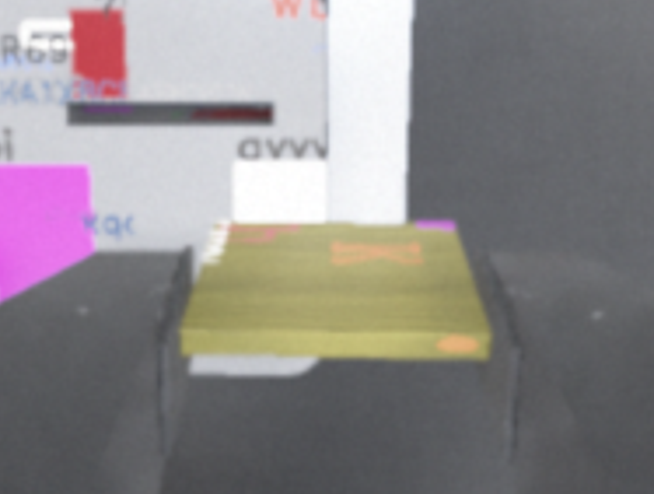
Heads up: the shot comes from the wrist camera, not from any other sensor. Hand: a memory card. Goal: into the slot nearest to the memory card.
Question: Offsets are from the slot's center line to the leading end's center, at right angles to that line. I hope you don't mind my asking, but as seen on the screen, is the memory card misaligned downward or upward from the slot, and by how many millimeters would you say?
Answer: Downward, 7.4 mm
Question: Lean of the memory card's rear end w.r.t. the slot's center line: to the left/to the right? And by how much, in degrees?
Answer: Left, 1°
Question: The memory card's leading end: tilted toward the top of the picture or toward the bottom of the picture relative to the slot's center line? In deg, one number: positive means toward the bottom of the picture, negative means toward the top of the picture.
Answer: 0
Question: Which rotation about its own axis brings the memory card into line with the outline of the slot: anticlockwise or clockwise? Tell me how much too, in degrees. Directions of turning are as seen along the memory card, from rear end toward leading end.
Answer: 0°
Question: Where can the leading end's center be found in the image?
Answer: [333, 230]
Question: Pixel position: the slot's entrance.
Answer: [169, 114]
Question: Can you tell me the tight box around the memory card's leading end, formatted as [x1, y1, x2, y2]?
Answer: [216, 219, 453, 241]
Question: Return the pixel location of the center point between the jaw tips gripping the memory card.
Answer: [332, 294]
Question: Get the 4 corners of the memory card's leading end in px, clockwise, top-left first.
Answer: [216, 219], [453, 221], [452, 241], [216, 239]
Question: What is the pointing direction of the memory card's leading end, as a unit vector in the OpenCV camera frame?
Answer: [0.07, -0.34, 0.94]
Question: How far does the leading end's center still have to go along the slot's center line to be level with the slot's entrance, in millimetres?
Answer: Can't tell exactly when looking along the axis: probably 20 to 35 mm. A look from the side would help.
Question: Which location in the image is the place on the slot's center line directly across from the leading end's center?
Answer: [145, 157]
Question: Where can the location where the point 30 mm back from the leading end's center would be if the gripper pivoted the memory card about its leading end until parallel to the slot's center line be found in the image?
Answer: [340, 336]
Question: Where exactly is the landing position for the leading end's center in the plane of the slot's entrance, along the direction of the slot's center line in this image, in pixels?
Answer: [330, 177]
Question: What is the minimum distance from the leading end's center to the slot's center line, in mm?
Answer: 20.5 mm
